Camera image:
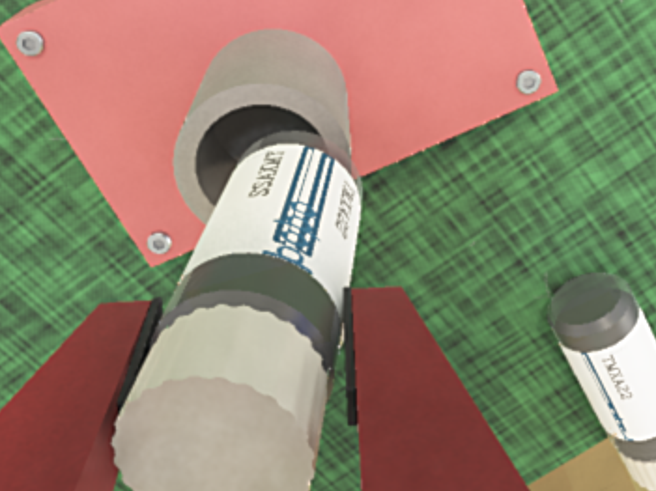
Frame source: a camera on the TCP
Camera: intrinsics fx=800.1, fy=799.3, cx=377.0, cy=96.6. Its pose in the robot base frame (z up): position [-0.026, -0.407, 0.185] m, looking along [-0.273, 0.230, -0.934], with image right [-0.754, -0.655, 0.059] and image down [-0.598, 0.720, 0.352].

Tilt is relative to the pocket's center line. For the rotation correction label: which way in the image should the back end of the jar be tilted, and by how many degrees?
Right, 6°
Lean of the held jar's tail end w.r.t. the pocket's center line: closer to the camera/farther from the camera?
farther
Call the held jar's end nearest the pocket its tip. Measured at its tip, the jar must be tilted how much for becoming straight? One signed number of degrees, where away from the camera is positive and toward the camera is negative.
+2°
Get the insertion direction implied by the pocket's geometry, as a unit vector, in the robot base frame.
[0.00, 0.00, -1.00]
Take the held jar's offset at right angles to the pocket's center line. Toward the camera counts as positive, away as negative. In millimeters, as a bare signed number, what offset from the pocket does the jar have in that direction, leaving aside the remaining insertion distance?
-2.2
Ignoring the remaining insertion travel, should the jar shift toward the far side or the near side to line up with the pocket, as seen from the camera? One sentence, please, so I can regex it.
It should shift toward the near side.
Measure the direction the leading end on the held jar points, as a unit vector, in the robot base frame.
[-0.08, -0.09, -0.99]
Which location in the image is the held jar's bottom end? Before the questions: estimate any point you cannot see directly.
(299, 185)
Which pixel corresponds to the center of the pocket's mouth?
(263, 166)
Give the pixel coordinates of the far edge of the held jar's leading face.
(293, 230)
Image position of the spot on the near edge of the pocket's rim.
(270, 104)
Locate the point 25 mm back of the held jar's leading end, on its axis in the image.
(274, 262)
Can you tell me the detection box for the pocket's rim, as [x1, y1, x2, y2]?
[195, 104, 330, 225]
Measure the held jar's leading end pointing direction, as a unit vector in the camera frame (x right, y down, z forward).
[0.06, -0.36, 0.93]
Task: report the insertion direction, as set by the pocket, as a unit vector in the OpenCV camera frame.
[-0.06, -0.35, 0.93]
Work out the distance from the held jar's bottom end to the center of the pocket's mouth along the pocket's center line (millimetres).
1.3
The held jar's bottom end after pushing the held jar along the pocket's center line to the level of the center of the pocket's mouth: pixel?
(299, 182)
